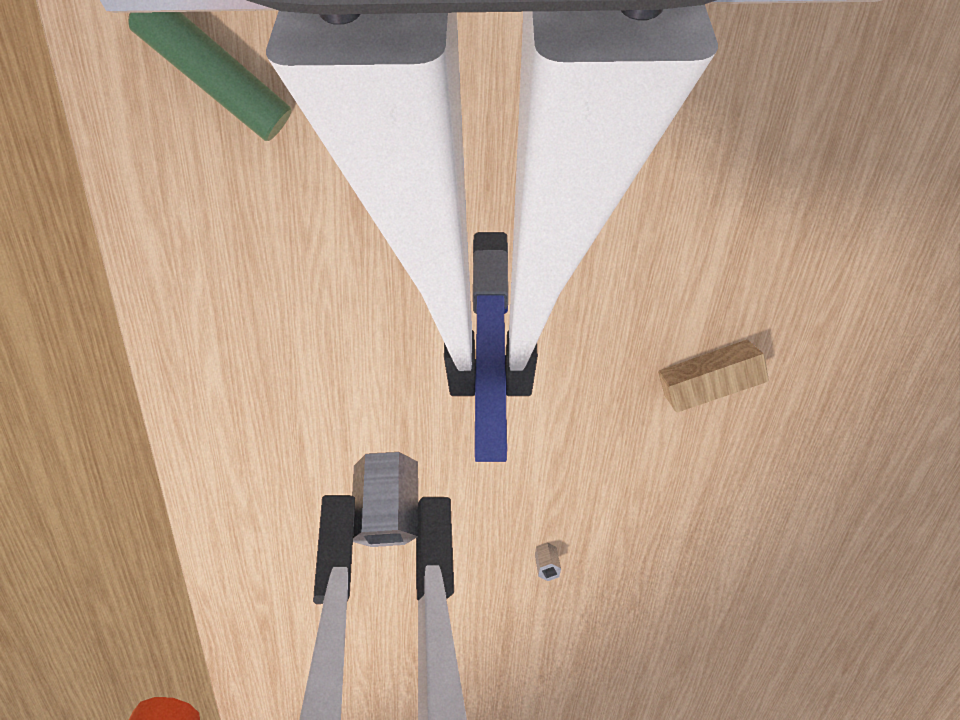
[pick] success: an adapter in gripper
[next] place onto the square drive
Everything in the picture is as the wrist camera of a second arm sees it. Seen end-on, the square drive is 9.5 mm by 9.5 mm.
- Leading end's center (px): (386, 462)
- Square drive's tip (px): (490, 455)
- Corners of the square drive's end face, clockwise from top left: (474, 448), (507, 448), (506, 462), (475, 462)
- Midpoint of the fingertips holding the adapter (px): (386, 501)
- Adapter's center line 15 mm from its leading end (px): (384, 512)
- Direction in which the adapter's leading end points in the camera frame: [-0.07, -0.85, 0.53]
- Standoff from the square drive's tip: 0.9 mm
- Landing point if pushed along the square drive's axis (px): (386, 460)
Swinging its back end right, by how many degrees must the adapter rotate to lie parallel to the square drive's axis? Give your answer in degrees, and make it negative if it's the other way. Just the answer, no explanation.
-5
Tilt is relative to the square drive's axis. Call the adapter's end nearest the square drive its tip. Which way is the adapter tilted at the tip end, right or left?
Left
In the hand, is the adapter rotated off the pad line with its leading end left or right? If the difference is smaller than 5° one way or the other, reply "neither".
neither
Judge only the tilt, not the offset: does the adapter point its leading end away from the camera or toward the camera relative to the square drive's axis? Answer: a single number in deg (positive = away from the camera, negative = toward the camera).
-2
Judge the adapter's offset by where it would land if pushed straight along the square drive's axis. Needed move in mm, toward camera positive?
6.6 mm
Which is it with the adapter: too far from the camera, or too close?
Too far from the camera, 6.6 mm.
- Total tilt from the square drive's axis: 5°
